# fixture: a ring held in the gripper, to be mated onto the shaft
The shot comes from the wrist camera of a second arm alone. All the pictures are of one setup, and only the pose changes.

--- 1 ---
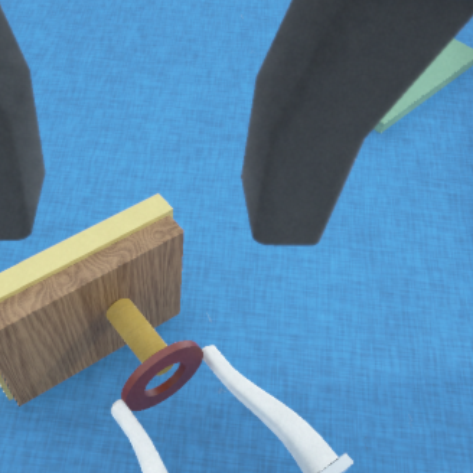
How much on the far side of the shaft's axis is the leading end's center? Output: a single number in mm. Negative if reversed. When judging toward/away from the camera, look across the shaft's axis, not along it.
2
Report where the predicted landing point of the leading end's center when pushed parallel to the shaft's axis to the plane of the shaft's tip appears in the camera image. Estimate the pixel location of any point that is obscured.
(160, 373)

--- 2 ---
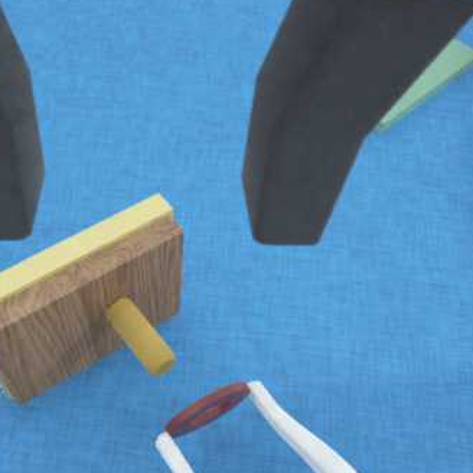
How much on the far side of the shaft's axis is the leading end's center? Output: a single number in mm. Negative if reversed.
14
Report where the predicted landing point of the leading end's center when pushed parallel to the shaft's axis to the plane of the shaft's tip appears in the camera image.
(176, 371)

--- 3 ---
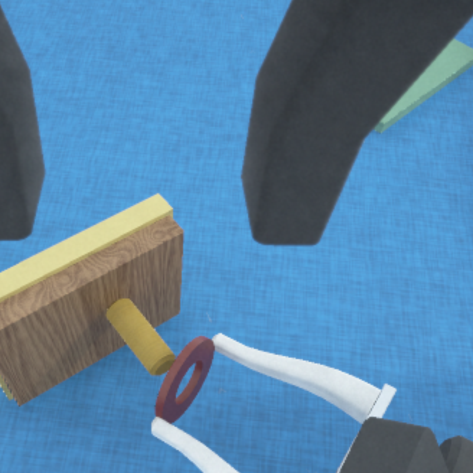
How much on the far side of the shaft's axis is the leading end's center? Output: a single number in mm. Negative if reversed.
2
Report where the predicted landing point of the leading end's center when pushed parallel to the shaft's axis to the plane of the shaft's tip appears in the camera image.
(171, 364)

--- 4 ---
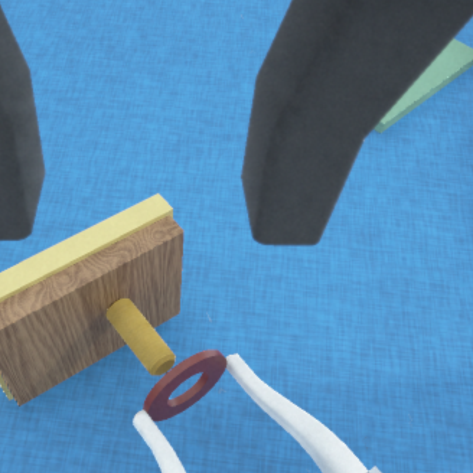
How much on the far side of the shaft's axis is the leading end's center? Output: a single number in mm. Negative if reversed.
-1
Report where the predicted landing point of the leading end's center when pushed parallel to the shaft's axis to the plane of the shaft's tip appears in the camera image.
(168, 364)

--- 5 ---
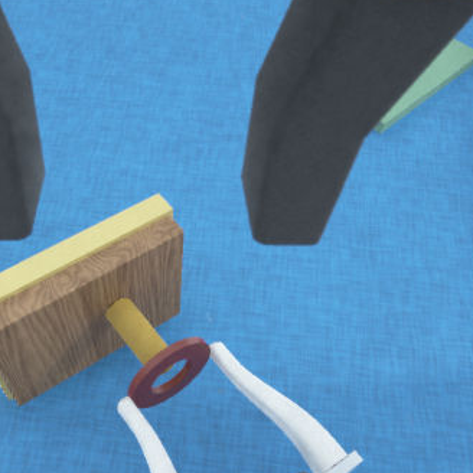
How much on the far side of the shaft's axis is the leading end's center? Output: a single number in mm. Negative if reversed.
0
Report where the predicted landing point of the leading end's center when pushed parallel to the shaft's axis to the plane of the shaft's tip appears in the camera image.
(165, 367)

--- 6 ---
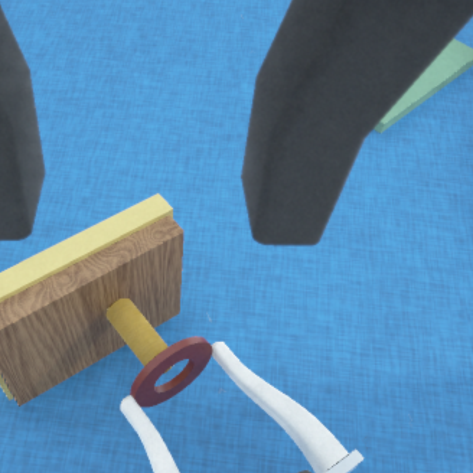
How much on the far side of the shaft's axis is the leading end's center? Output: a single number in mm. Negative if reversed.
2
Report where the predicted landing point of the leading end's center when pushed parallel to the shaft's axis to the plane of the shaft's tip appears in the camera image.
(167, 367)

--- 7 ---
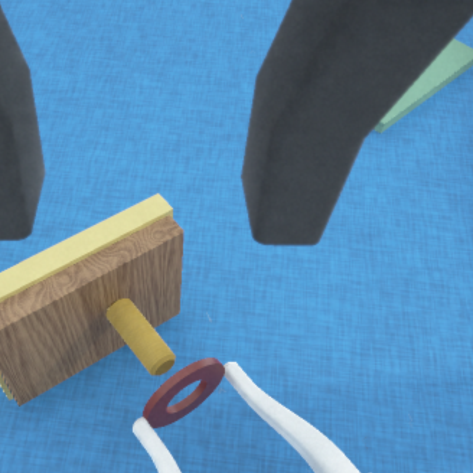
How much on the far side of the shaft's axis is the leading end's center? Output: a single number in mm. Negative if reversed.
5
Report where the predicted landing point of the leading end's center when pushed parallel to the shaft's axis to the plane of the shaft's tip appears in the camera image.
(166, 371)
